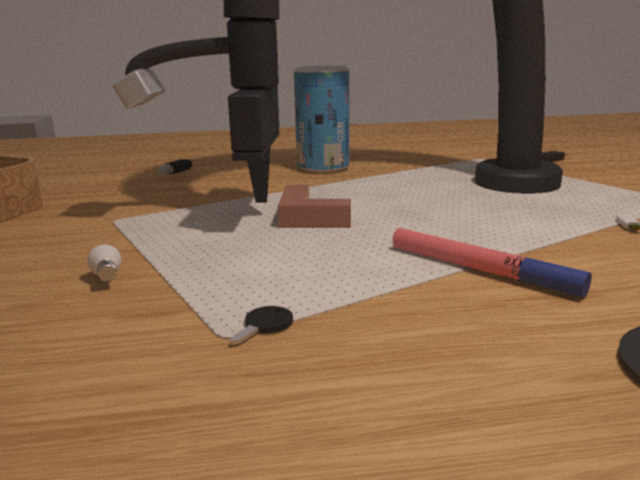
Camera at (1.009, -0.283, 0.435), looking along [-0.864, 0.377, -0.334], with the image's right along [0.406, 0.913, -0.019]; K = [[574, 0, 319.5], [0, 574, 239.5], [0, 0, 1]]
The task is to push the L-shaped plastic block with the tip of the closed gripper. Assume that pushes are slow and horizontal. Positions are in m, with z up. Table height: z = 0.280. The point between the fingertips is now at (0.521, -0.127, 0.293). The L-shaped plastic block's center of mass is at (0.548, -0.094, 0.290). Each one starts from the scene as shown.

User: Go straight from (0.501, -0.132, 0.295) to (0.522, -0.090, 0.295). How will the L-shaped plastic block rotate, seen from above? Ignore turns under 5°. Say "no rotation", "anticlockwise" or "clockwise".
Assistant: clockwise

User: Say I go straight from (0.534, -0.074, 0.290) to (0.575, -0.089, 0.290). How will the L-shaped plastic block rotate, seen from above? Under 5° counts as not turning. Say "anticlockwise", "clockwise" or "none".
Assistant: clockwise

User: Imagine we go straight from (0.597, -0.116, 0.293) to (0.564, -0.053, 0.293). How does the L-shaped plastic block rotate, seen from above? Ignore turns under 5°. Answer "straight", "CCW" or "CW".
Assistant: CCW

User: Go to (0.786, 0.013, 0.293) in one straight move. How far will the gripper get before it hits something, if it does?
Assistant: About 0.018 m

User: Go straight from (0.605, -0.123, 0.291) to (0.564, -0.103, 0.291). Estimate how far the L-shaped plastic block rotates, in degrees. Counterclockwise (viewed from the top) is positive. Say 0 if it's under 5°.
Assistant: 0

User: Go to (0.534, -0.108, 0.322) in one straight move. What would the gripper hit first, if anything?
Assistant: Nothing

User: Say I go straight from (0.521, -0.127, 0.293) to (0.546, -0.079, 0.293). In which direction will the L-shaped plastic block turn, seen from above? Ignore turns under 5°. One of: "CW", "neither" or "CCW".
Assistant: CW

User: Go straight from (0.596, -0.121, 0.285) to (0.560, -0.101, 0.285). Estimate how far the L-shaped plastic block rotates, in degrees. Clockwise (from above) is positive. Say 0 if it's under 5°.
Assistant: 0

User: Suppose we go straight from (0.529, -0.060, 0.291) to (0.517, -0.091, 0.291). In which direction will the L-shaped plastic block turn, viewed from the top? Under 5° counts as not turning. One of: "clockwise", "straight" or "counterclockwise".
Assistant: counterclockwise

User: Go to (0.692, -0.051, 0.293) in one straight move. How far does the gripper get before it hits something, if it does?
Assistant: About 0.019 m

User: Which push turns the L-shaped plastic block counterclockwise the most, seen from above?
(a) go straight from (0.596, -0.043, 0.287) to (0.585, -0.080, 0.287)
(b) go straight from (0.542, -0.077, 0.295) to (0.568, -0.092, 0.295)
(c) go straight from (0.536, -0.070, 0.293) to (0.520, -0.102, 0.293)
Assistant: (c)

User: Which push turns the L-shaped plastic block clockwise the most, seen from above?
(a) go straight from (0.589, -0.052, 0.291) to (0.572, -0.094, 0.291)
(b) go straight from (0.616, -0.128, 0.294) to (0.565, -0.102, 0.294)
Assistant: (a)

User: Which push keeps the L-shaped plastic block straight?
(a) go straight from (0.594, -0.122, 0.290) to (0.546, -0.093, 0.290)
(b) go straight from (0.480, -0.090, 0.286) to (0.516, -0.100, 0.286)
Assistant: (a)

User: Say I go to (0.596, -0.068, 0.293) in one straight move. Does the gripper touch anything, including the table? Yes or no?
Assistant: Yes
